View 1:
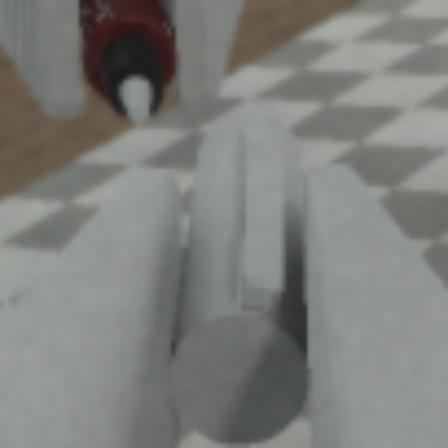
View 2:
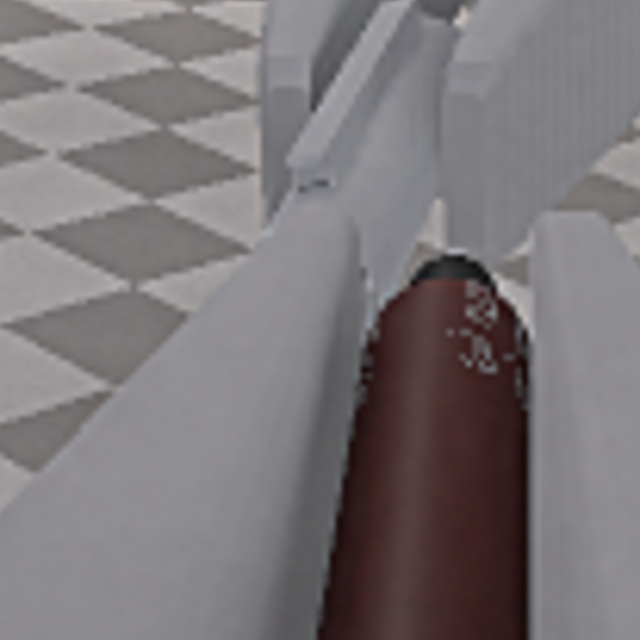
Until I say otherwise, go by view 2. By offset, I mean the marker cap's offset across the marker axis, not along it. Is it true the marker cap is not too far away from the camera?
No
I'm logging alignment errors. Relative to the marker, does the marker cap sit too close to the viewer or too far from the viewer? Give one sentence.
It sits too far from the viewer.
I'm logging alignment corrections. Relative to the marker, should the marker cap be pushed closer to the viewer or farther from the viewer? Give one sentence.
It should be pushed closer to the viewer.
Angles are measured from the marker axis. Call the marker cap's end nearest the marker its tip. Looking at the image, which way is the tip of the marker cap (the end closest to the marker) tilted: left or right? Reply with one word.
left
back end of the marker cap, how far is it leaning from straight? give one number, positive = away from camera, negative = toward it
-4.4°
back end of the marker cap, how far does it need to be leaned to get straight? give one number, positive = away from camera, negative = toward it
+4.4°
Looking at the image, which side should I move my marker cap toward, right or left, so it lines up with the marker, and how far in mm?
Right, 9.3 mm
